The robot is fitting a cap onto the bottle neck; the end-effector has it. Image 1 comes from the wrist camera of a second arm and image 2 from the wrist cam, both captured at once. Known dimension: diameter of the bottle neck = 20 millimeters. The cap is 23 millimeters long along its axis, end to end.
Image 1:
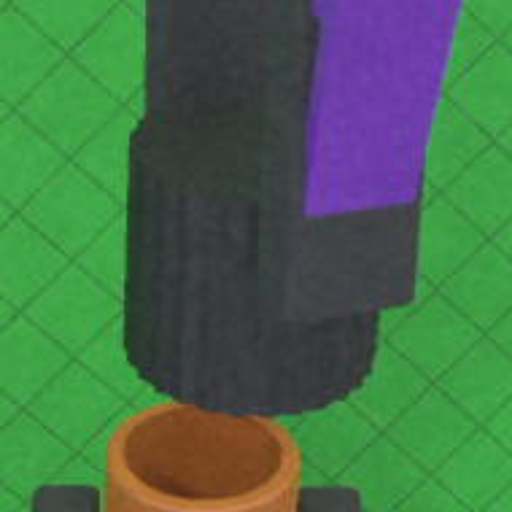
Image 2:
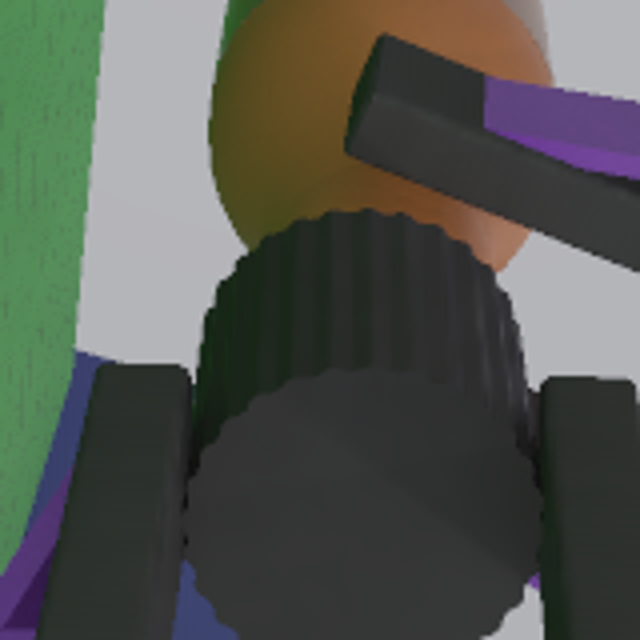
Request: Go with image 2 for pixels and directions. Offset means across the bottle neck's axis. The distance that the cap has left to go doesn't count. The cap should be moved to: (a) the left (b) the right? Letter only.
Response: b
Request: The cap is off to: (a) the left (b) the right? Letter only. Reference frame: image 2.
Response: a
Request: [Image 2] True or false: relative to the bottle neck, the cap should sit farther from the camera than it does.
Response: True
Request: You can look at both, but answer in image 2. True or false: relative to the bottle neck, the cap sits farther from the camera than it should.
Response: False
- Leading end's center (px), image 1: (249, 344)
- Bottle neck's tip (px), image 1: (202, 451)
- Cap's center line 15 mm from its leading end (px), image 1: (256, 213)
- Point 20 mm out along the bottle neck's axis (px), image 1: (208, 276)
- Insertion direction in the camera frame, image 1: [-0.03, 0.95, 0.30]
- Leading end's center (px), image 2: (360, 353)
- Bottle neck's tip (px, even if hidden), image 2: (379, 343)
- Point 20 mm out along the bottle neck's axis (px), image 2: (377, 484)
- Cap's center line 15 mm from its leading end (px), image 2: (362, 464)
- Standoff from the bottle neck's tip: 10.5 mm
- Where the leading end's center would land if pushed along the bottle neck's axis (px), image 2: (362, 286)
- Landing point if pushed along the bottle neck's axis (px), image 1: (245, 433)
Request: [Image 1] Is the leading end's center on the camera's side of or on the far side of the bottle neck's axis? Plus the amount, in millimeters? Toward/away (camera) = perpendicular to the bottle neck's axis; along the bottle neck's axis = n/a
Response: Far side, 3.5 mm
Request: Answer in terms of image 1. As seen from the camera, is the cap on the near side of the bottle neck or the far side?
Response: far
